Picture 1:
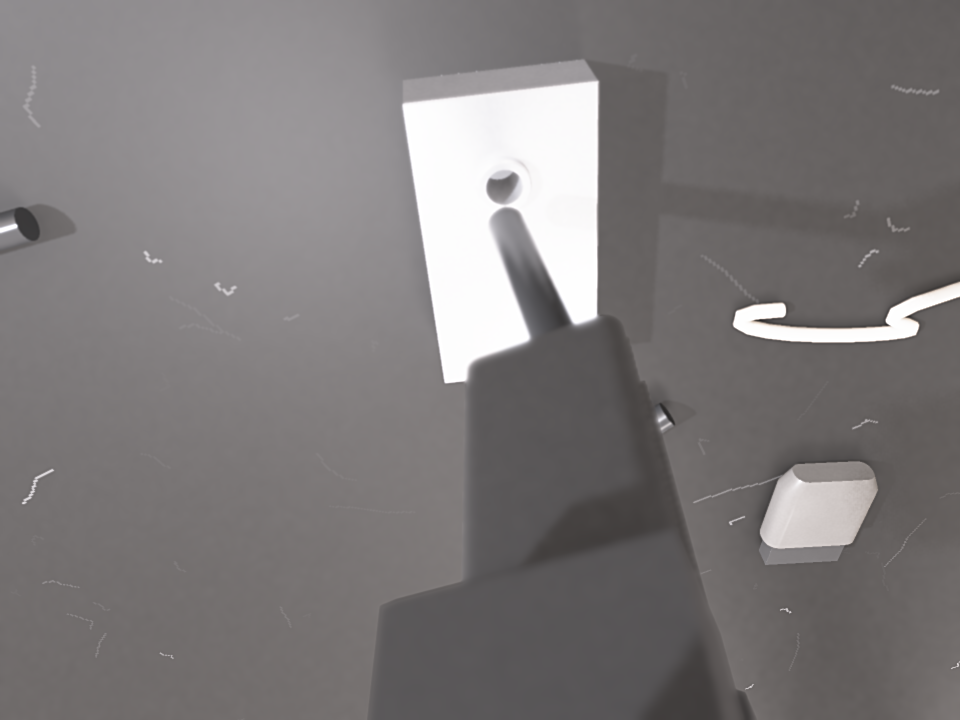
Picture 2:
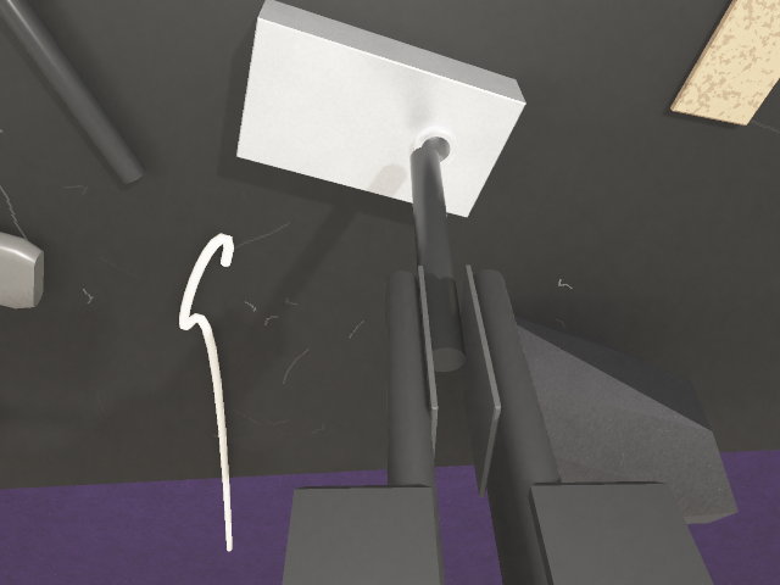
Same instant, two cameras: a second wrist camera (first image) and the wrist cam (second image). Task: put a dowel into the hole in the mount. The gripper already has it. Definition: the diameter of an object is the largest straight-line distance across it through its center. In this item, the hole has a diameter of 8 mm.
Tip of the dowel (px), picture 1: (506, 224)
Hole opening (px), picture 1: (504, 187)
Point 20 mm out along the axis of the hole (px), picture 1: (515, 232)
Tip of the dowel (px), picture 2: (424, 159)
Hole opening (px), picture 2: (435, 150)
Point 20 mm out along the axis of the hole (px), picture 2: (441, 190)
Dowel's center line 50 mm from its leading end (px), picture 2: (439, 305)
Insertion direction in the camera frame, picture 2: [-0.01, -0.69, 0.72]
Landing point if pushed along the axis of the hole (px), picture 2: (422, 143)
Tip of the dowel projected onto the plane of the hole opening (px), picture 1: (502, 206)

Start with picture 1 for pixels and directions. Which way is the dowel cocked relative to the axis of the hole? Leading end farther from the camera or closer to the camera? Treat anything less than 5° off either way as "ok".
ok

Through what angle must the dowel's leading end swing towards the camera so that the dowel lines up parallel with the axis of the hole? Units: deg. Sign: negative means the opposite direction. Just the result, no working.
1

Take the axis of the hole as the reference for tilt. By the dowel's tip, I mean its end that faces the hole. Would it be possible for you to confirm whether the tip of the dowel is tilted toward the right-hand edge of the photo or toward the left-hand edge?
It is tilted toward the left-hand edge.

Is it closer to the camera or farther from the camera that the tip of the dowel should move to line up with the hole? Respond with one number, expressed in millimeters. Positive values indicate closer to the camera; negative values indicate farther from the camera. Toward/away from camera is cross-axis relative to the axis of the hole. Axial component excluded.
3.9

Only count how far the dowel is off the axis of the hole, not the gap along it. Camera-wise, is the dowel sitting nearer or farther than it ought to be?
farther
